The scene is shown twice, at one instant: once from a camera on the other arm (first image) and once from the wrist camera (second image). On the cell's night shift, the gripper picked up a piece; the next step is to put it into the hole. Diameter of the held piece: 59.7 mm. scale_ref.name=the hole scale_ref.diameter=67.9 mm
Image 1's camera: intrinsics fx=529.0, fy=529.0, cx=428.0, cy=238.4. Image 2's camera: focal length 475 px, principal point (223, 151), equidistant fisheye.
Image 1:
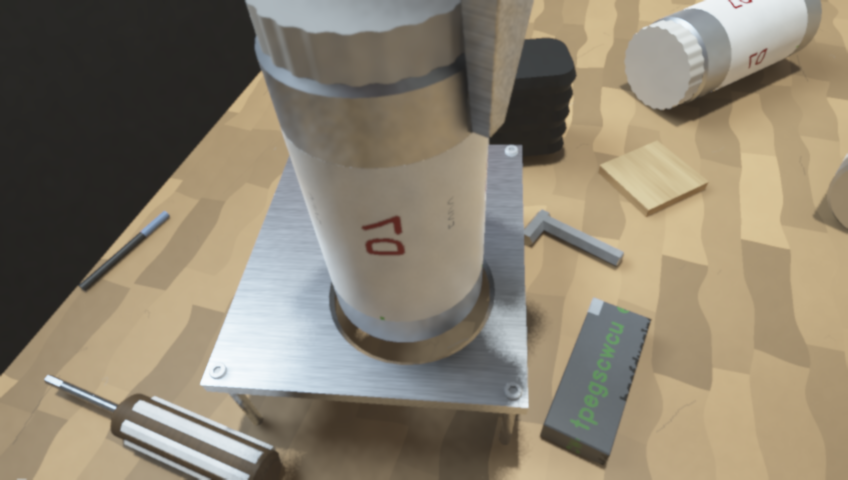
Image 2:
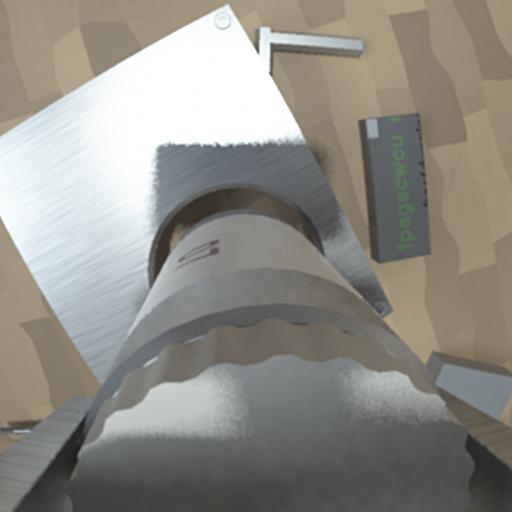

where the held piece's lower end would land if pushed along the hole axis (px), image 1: (411, 294)
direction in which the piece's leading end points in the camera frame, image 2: [0.00, 0.00, 1.00]
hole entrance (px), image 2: (237, 272)
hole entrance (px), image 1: (411, 288)
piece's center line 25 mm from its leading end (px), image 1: (403, 241)
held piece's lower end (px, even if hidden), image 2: (242, 286)
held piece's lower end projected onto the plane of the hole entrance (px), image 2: (241, 278)
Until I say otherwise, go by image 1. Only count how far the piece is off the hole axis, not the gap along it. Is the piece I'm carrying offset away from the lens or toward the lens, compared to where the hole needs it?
It's offset toward the lens.
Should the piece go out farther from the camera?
Yes
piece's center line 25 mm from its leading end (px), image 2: (245, 307)
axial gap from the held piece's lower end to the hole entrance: 11 mm
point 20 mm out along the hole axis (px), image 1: (407, 260)
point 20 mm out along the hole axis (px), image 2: (238, 286)
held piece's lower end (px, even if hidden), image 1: (409, 279)
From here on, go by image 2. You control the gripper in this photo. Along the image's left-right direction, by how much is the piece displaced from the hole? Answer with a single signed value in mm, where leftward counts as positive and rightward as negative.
-1 mm
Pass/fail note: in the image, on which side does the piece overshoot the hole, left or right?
Right
